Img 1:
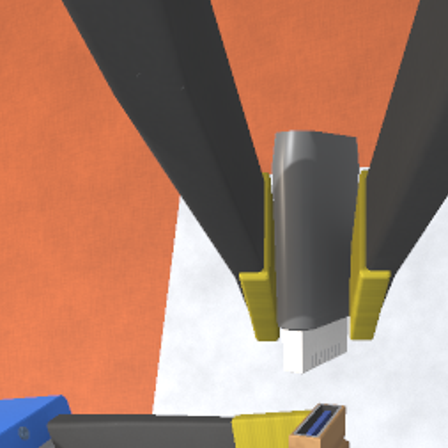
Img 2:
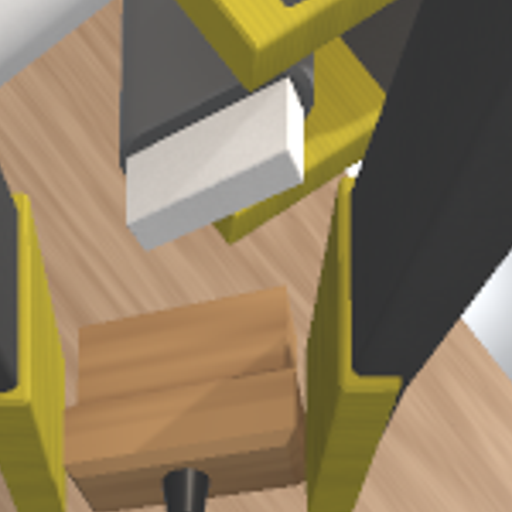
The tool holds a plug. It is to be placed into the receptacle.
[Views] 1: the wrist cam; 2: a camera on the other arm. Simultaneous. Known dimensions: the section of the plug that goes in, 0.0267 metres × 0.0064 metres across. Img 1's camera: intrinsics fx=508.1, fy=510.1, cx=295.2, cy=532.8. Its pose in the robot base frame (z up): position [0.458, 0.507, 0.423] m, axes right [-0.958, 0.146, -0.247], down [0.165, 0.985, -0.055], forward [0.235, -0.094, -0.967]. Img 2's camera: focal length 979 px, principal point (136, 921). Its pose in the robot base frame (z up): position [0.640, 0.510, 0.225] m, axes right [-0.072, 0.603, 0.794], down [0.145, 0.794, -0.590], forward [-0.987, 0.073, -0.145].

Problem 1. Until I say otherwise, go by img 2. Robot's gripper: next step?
Turn the plug 13° anticlockwise, as seen from its tail end. Move the plug 3 mm to the left and 1 mm further from the camera. Then guide it straight in.
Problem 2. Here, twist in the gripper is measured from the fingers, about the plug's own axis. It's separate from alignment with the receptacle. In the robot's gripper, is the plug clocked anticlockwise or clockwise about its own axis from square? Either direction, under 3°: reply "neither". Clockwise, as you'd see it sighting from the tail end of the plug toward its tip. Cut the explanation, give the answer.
Clockwise
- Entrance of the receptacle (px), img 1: (319, 419)
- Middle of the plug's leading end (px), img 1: (316, 361)
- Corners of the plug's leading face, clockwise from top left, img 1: (283, 371), (329, 350), (347, 352), (302, 374)
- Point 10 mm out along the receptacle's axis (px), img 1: (319, 388)
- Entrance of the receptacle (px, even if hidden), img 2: (187, 328)
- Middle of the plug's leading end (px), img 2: (212, 204)
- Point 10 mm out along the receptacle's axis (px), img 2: (188, 266)
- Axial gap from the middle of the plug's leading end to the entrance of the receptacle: 19 mm
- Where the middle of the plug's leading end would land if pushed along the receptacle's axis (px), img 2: (211, 325)
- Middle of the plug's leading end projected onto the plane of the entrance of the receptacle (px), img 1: (316, 423)
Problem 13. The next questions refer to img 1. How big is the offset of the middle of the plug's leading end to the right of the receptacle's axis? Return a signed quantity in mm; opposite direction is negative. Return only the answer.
-1
